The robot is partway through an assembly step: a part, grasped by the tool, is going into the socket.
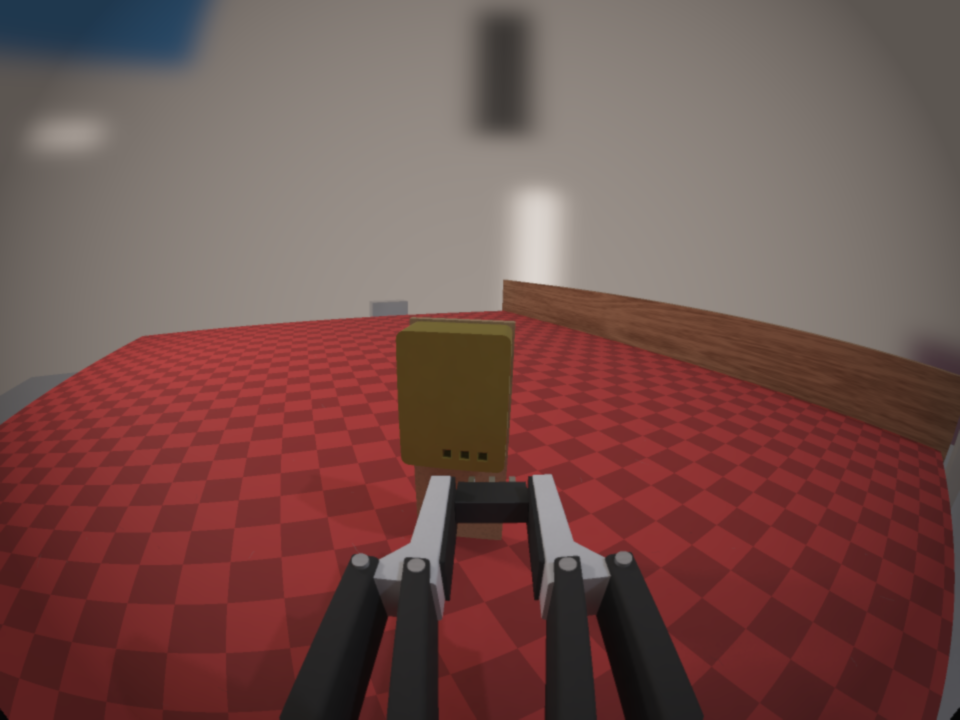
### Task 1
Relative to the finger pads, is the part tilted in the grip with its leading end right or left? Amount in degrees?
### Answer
0.5° right

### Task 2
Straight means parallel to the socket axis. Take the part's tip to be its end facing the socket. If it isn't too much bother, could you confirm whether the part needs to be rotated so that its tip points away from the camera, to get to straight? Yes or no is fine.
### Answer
No

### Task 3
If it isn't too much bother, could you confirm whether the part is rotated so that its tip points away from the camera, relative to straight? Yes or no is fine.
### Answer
Yes

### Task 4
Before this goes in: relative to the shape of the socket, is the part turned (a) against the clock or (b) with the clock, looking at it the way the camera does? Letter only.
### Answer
a

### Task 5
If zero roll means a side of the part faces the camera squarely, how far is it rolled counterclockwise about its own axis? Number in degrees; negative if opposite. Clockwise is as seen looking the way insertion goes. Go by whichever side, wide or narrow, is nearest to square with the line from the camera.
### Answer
0.7

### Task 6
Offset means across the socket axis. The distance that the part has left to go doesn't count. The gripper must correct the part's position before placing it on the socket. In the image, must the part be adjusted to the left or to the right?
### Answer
To the left

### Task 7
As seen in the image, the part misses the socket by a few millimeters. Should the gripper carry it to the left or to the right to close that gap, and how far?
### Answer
To the left, 13 mm

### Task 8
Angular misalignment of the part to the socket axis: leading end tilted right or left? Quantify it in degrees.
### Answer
2.8° left

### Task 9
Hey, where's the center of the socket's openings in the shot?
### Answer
[464, 455]

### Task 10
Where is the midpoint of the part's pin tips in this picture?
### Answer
[492, 479]

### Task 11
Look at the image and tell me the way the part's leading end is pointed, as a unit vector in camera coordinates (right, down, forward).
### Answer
[0.04, -0.14, 0.99]

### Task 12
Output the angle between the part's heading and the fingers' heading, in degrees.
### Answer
11.0

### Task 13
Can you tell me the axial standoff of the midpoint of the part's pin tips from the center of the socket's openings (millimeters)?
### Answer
17

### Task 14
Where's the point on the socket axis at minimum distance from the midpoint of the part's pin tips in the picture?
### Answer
[458, 476]

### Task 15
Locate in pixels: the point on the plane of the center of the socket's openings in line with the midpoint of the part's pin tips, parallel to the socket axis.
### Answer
[494, 458]

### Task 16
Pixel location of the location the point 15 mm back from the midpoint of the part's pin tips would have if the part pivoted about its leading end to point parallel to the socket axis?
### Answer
[489, 501]
